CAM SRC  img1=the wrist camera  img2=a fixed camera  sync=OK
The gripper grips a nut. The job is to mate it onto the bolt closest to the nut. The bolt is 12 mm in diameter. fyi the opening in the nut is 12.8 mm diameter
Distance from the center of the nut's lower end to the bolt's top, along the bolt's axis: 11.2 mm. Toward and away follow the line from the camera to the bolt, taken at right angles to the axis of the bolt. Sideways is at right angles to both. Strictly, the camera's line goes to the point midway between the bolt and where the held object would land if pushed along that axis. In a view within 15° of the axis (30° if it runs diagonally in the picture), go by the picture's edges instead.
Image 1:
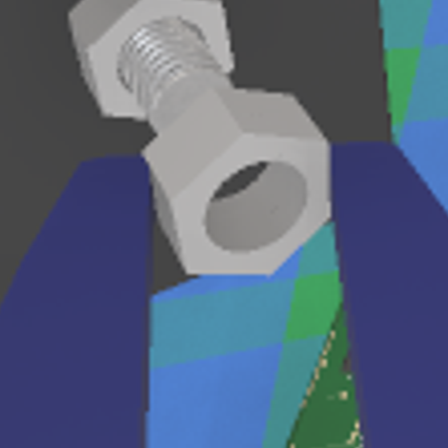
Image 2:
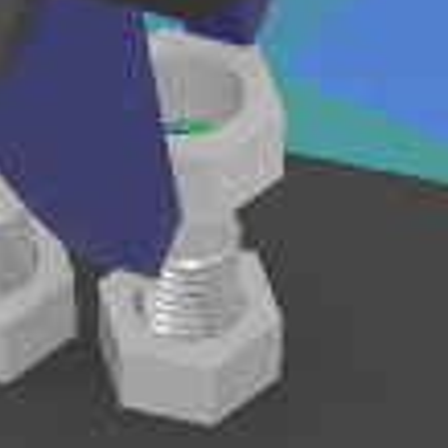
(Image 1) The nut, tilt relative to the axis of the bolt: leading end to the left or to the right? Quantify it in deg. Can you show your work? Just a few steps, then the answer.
Leading end at [224, 156]
10 mm back along its center line: [256, 206]
If it were straight, that would be at [256, 206]
The difference has a component of 0.0 px to the left
At about 8.8 px/mm, that's 0.0 / 8.8 = 0.0 mm
Its tail end leans asin(0.0 / 10) = 0° that way
=> 0°
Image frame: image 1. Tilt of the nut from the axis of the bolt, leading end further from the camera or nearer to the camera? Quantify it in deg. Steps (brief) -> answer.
If it were straight, the nut would be seen about 42° from end-on
It's seen about 42° from end-on
Its tail end leans 42 - 42 = 0°
=> 0°
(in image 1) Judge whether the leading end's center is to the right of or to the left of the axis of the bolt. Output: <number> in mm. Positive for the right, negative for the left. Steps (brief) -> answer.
Leading end at [224, 156], bolt at [194, 108]
Gap along the axis ≈ 11.2 mm
Pushed straight on, it lands at [192, 106]
Its miss has a component of 0.5 px to the left
Scale that way ≈ 7.87 px/mm
Offset = 0.5 / 7.87 = 0.1 mm
=> -0.1
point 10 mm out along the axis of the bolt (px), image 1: [222, 152]
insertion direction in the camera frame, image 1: [-0.41, -0.46, 0.79]
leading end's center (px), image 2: [186, 159]
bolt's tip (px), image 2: [189, 228]
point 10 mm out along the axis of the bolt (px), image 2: [189, 166]
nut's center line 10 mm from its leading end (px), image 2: [186, 95]
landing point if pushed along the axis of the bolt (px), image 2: [186, 228]
